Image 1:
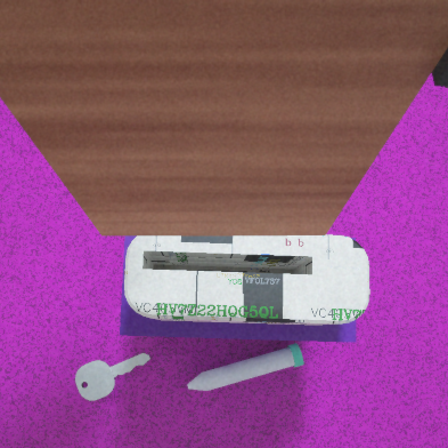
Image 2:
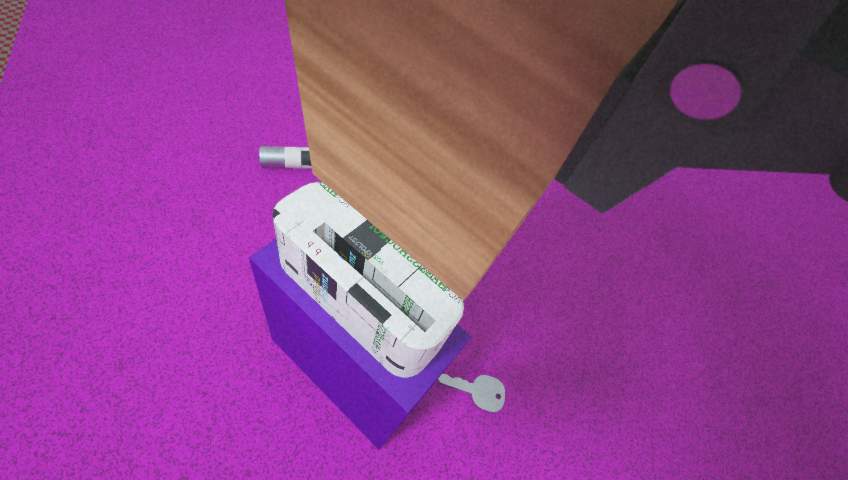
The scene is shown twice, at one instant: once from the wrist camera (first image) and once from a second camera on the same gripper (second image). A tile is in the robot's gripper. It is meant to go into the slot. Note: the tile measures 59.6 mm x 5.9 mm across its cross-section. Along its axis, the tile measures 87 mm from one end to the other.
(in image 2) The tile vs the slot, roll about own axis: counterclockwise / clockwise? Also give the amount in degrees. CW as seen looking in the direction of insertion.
Counterclockwise, 1.5 degrees
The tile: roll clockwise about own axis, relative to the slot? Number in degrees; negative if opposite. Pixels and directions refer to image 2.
-1.5
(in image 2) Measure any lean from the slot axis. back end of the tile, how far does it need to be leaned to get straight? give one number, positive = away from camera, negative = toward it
+7.8°
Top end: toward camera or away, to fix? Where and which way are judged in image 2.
away
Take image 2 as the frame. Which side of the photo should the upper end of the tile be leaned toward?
The right.
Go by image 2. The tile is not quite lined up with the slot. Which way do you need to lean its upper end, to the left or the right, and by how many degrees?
To the right, 2.2°
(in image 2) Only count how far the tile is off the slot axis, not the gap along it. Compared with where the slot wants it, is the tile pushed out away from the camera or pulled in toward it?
Pulled in
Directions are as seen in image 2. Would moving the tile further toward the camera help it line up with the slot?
No
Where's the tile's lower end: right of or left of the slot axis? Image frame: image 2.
Right
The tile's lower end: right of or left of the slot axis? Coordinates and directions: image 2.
Right
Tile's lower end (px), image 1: [213, 225]
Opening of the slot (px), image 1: [228, 262]
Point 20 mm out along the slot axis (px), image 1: [231, 253]
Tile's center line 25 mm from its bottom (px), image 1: [211, 184]
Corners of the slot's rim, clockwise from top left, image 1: [143, 250], [312, 256], [312, 274], [142, 269]
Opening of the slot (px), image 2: [371, 274]
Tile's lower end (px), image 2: [391, 228]
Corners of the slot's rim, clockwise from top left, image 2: [312, 230], [324, 222], [436, 320], [424, 332]
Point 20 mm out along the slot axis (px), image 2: [377, 246]
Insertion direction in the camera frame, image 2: [-0.20, 0.56, 0.81]
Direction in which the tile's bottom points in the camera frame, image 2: [-0.14, 0.45, 0.88]
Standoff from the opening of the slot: 41.0 mm
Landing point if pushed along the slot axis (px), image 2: [376, 291]
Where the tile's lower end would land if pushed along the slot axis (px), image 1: [210, 251]
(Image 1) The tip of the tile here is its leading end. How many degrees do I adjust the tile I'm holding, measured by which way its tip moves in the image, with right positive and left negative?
-2.2°
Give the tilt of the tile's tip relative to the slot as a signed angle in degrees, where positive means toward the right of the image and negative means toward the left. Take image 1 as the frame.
+2.2°
